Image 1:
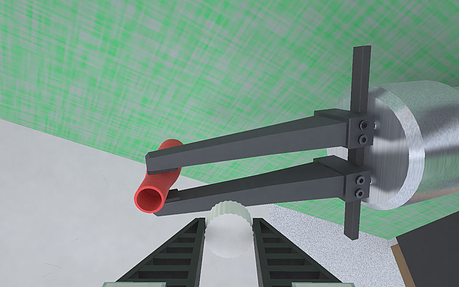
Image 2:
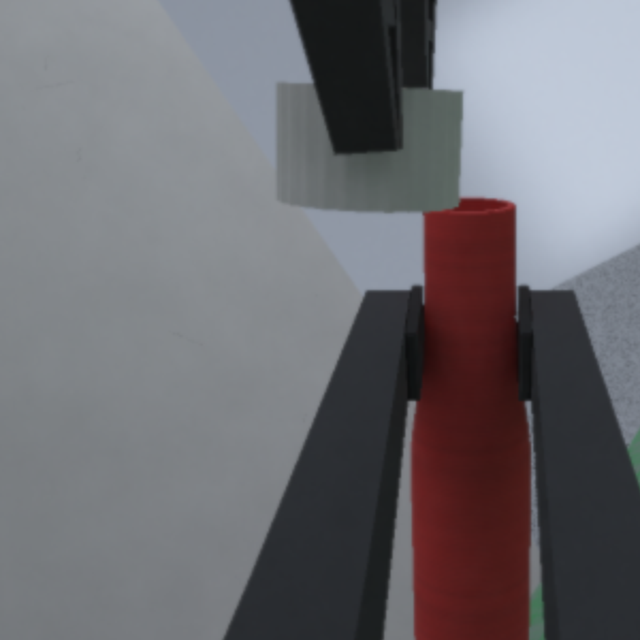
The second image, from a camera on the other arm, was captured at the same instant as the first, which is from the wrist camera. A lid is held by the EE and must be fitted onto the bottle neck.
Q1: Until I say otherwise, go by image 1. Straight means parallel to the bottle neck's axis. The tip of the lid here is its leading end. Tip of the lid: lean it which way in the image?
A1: Left

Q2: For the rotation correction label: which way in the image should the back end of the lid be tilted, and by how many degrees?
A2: Right, 4°

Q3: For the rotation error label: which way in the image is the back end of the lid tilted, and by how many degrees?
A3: Left, 4°

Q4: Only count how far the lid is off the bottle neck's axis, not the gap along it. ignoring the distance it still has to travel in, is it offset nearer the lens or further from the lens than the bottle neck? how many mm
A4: further from the lens, 1.5 mm

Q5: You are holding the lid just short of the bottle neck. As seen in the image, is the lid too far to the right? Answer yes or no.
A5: Yes

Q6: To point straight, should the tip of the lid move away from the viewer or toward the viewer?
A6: toward

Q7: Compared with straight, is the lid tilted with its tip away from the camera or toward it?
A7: It's tilted with its tip away from the camera.
